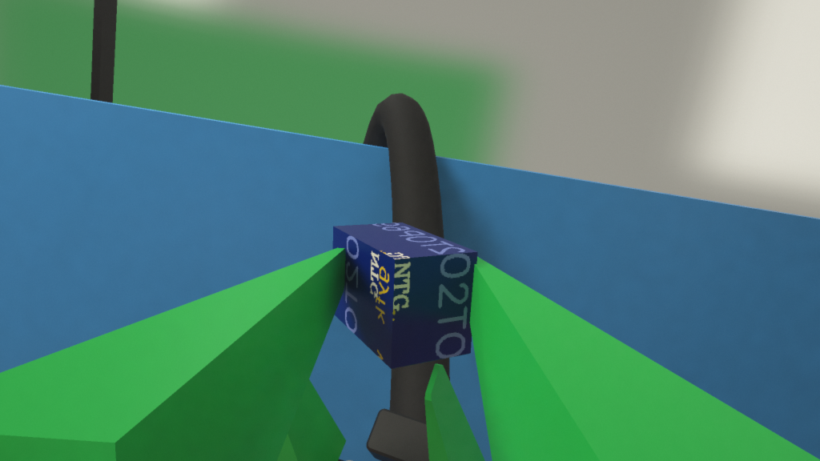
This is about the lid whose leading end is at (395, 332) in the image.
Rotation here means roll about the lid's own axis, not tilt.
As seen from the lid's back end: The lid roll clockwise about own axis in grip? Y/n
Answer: No
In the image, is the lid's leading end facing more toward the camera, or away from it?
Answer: Away
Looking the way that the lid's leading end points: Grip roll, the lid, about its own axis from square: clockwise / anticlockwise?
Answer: Anticlockwise
